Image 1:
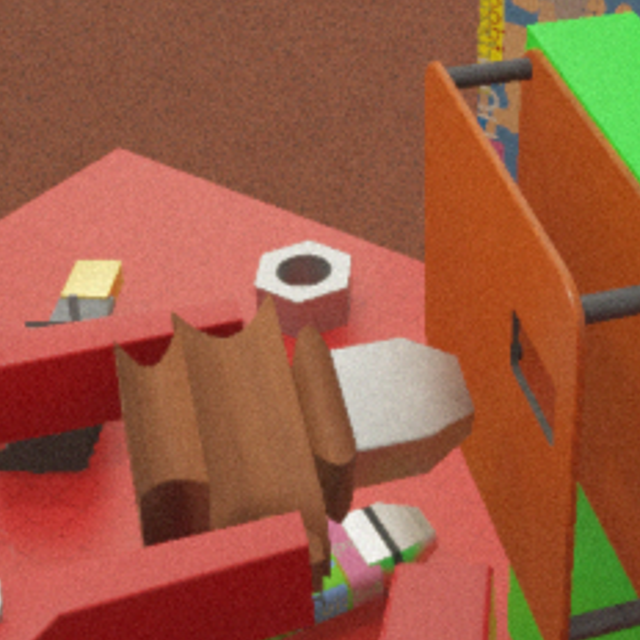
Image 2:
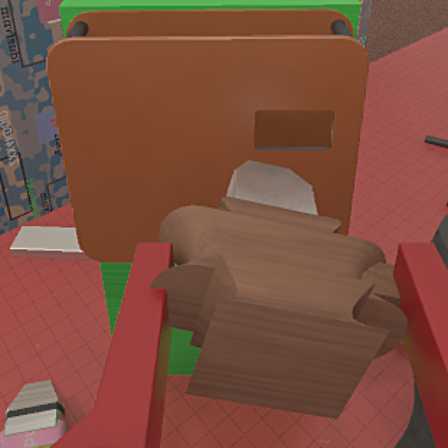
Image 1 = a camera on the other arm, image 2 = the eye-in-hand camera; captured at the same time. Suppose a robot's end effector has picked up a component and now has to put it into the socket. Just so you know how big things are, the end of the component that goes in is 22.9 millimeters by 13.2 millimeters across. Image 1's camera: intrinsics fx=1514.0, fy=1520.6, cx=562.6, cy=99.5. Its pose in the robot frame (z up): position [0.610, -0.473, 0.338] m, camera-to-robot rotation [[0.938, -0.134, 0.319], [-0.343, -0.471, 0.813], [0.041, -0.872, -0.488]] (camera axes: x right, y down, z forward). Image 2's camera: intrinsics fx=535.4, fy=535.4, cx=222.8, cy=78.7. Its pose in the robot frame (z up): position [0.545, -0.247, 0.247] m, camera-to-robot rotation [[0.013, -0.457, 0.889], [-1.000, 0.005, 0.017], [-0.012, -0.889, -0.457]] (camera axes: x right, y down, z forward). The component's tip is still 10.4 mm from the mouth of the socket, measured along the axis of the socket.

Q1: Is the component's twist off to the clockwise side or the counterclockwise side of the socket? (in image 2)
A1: clockwise
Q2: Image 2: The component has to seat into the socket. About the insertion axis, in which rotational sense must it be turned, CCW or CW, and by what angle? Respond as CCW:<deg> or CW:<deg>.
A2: CCW:15
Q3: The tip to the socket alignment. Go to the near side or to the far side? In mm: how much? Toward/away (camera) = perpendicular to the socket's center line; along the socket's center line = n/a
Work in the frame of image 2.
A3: 7.7 mm to the near side
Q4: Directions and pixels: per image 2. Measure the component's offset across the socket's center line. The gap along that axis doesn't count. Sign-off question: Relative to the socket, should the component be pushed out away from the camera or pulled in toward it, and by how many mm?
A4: In toward the camera, 7.7 mm
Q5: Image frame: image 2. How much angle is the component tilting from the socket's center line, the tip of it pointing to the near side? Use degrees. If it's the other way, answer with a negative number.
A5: 0
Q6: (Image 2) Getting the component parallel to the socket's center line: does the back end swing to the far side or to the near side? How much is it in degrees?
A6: 0°
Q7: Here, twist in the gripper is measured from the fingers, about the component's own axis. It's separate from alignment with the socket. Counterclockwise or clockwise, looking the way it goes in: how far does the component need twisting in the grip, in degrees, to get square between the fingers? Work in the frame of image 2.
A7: counterclockwise, 15 degrees
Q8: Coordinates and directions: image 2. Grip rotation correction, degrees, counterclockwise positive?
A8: +15°
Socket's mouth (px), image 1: (532, 376)
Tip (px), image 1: (463, 394)
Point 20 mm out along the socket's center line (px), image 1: (427, 397)
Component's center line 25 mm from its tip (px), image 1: (334, 421)
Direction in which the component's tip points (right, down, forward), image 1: [0.94, -0.13, 0.32]
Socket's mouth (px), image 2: (293, 130)
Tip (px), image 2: (265, 174)
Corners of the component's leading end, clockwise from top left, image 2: (247, 159), (290, 168), (282, 188), (241, 179)
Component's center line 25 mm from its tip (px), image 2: (270, 232)
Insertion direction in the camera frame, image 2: [0.01, -0.46, 0.89]
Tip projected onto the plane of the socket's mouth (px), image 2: (263, 154)
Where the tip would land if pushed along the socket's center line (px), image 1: (515, 384)
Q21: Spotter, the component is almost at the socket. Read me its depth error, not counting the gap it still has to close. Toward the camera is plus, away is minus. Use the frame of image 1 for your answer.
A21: -12.9 mm
